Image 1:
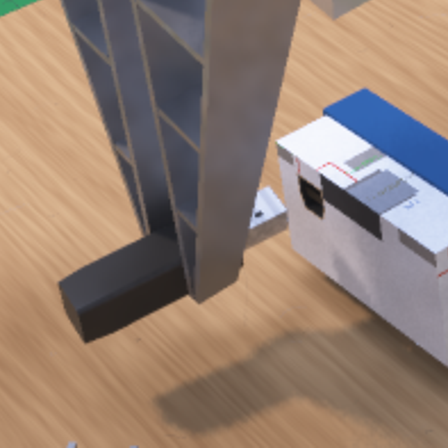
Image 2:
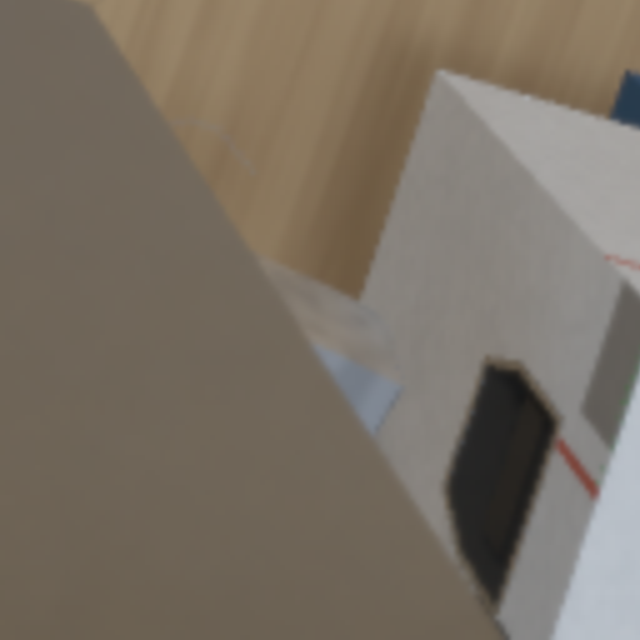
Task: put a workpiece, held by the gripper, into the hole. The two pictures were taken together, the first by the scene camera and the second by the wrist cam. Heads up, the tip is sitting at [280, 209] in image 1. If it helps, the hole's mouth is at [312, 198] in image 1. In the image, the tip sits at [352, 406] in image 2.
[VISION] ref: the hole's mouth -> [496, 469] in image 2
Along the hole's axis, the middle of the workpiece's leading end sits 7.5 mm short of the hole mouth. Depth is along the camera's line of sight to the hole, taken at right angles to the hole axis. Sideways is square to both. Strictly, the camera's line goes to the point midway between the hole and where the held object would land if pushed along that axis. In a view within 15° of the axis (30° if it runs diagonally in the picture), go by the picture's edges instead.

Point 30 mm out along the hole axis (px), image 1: [194, 261]
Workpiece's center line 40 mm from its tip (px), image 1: [109, 294]
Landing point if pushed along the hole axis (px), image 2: [508, 451]
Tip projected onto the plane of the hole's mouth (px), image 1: [308, 193]

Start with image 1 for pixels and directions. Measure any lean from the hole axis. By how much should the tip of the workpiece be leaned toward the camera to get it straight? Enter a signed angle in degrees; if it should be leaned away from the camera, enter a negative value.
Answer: -9°

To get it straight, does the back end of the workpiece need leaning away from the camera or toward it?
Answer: Toward the camera

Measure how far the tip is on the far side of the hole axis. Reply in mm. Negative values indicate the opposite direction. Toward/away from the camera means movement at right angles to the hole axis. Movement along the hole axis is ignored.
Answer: 0.5

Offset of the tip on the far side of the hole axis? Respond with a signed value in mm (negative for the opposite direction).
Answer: 0.5

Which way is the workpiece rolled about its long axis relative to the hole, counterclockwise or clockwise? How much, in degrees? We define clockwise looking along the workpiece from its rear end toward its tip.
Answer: Clockwise, 12°

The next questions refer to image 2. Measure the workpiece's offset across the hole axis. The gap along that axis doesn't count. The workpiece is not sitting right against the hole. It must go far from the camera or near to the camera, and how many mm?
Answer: Far from the camera, by 0.9 mm.

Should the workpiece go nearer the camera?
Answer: No

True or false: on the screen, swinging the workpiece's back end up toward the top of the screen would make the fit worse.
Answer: True

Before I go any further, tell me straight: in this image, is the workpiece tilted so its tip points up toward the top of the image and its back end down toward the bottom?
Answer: No
